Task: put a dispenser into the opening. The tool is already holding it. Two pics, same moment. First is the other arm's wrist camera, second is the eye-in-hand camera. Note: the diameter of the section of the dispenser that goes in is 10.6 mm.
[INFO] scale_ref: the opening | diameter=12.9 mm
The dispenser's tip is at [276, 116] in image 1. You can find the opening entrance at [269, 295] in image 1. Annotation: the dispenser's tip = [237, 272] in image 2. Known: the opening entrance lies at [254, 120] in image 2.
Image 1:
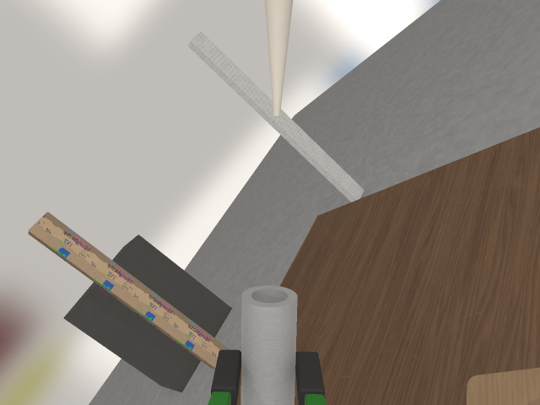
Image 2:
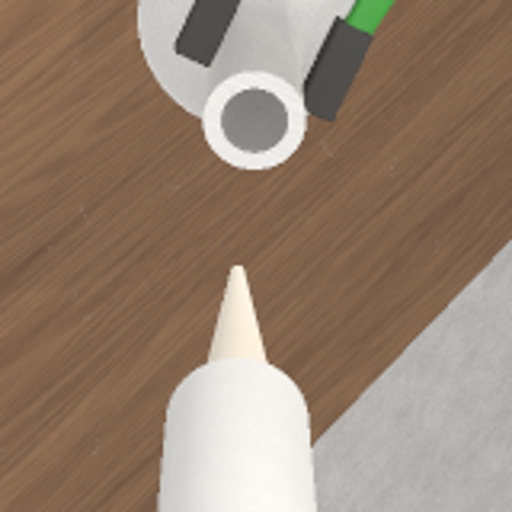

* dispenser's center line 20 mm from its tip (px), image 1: [277, 55]
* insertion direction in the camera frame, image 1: [-0.01, 0.99, 0.15]
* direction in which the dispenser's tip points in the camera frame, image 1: [-0.01, 0.99, 0.15]
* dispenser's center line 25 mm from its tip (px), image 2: [237, 347]
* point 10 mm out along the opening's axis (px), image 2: [255, 138]
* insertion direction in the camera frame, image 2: [0.00, -0.27, 0.96]
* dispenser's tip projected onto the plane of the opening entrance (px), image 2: [237, 138]
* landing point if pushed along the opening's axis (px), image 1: [273, 290]
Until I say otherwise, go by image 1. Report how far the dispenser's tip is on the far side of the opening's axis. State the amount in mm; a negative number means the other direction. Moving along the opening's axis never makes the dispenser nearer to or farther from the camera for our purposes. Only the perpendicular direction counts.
+4.6
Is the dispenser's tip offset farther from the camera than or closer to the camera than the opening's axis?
farther
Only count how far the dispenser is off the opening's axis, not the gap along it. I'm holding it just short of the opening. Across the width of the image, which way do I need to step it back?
To the left.
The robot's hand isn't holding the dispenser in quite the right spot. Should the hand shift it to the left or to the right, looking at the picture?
It should shift it to the left.
